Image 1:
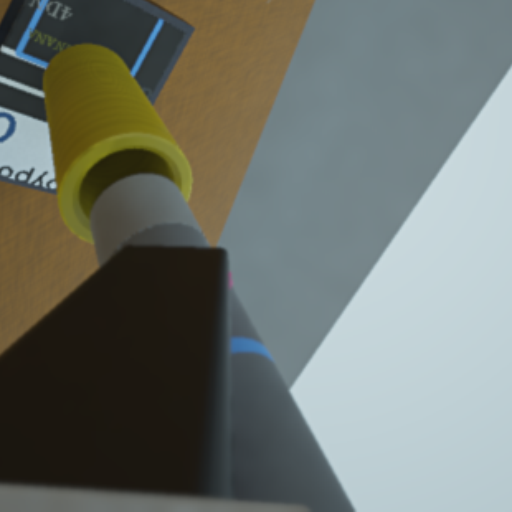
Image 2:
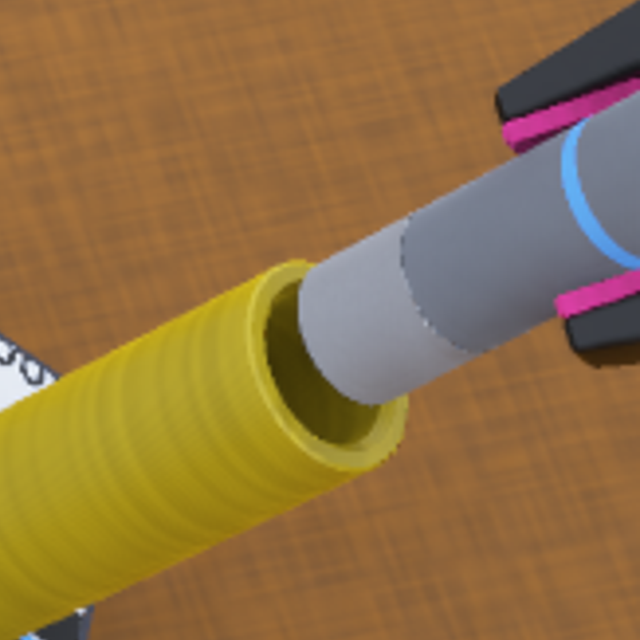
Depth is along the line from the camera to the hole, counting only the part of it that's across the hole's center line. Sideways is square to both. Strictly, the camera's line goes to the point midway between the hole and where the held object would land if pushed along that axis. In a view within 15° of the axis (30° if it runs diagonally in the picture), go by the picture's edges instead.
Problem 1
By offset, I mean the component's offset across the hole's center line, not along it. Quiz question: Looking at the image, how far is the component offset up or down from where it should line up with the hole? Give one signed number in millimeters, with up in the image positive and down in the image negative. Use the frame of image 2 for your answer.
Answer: +1.7 mm
